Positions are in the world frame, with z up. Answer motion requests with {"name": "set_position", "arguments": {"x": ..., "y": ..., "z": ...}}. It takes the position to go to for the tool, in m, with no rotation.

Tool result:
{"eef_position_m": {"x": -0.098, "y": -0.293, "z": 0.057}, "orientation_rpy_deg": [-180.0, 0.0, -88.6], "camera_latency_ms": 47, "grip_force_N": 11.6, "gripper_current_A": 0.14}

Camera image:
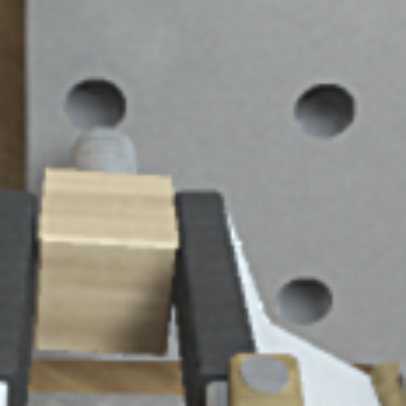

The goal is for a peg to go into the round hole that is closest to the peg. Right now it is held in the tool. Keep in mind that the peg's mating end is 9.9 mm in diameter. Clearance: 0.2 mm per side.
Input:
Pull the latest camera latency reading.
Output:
47 ms
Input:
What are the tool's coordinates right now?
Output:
{"x": -0.098, "y": -0.293, "z": 0.057}
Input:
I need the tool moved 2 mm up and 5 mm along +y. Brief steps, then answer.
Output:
Now at {"x": -0.098, "y": -0.293, "z": 0.057}
Move by {"x": 0.000, "y": 0.005, "z": 0.002}
x: -0.098 + 0.000 = -0.098
y: -0.293 + 0.005 = -0.288
z: 0.057 + 0.002 = 0.059
=> {"name": "set_position", "arguments": {"x": -0.098, "y": -0.288, "z": 0.059}}
